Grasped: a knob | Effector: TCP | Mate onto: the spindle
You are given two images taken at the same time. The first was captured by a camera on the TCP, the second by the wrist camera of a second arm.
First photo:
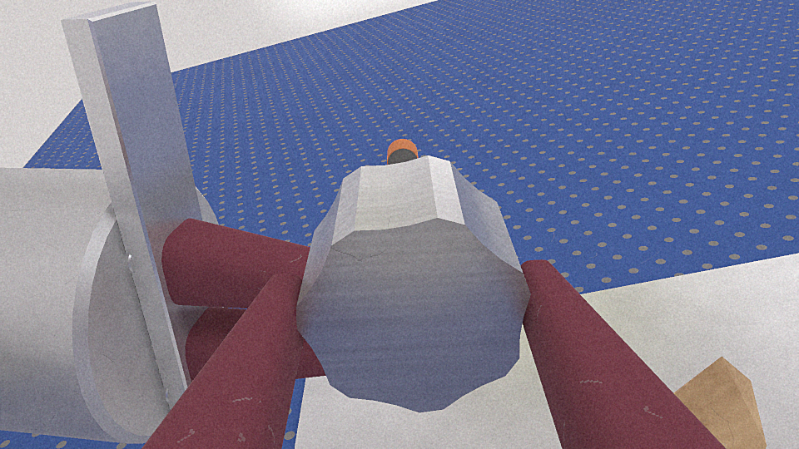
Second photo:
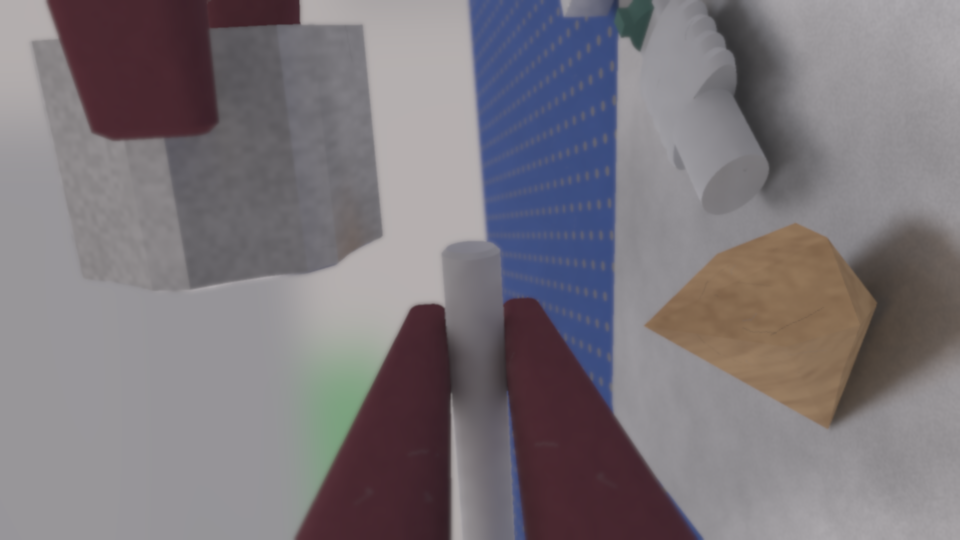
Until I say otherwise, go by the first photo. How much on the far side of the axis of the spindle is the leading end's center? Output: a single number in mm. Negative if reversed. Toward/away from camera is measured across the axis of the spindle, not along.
-26.1
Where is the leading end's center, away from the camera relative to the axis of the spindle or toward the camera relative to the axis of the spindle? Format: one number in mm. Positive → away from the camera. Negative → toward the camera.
-26.1
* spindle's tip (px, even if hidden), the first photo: [412, 360]
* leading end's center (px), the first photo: [409, 243]
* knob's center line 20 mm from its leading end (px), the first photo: [413, 309]
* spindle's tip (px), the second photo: [470, 246]
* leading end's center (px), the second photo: [239, 247]
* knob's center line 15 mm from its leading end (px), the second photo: [218, 112]
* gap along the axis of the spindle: 1.4 mm
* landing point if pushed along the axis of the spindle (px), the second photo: [241, 259]
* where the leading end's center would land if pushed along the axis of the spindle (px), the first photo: [409, 239]
